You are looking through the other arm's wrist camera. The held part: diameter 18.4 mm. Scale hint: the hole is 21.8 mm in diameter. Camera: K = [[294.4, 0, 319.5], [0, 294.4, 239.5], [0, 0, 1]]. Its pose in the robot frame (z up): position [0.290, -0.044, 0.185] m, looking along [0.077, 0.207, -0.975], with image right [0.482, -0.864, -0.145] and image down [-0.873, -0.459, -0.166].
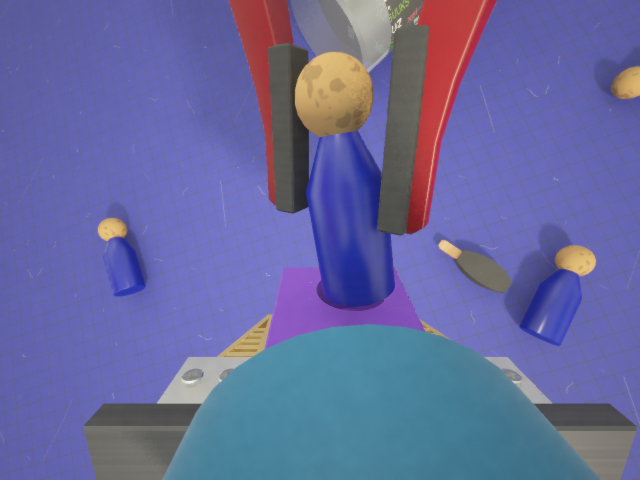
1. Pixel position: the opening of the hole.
[351, 289]

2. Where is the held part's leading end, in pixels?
[358, 288]

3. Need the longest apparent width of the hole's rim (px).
70

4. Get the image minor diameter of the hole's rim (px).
39

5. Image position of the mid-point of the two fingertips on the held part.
[339, 217]

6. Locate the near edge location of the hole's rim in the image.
[349, 310]

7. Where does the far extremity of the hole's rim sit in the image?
[352, 272]

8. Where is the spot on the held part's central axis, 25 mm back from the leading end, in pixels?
[346, 193]

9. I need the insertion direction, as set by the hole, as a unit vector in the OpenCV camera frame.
[0.00, 0.92, 0.40]

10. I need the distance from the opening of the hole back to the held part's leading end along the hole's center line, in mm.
9

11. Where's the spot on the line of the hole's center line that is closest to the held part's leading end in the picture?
[352, 264]

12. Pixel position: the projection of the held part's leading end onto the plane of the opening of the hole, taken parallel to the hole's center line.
[357, 315]

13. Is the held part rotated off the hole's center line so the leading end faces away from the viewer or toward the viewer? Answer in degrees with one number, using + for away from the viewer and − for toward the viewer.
-3.2

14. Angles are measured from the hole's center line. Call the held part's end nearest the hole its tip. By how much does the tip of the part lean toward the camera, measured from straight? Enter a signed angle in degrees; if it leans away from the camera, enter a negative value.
3.2°

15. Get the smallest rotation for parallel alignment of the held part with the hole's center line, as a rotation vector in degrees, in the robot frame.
[6, 0, -8]

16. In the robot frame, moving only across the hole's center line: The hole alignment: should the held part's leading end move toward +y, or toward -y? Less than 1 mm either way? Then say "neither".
+y

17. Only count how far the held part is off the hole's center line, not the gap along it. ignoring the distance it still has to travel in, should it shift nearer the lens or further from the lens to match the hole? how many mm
further from the lens, 13 mm

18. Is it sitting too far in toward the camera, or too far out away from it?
Too far in toward the camera

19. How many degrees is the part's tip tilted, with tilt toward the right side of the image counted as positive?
9.6°

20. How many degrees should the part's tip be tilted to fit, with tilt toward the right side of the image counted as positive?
-9.6°

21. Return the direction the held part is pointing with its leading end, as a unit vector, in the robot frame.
[-0.71, -0.50, -0.49]

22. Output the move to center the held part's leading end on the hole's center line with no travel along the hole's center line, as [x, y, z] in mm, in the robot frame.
[5.2, 5.0, -10.5]
